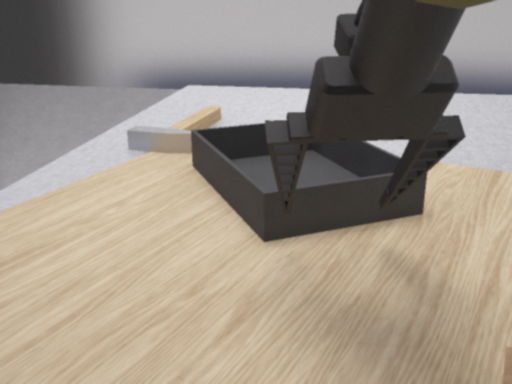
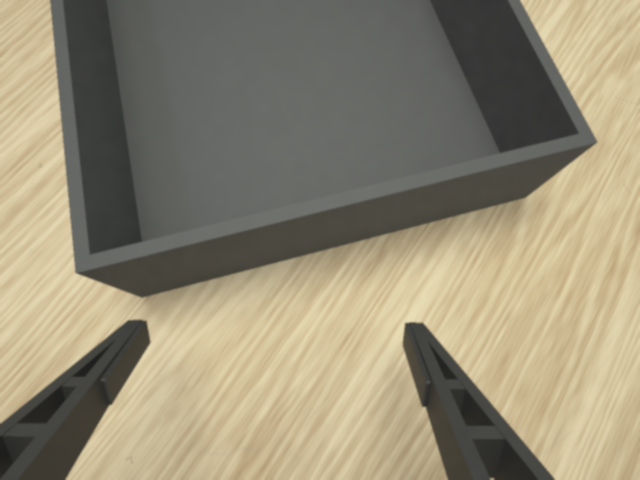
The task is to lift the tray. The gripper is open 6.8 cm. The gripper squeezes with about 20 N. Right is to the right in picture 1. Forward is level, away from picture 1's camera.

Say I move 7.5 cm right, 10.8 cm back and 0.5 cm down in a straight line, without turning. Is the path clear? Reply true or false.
true
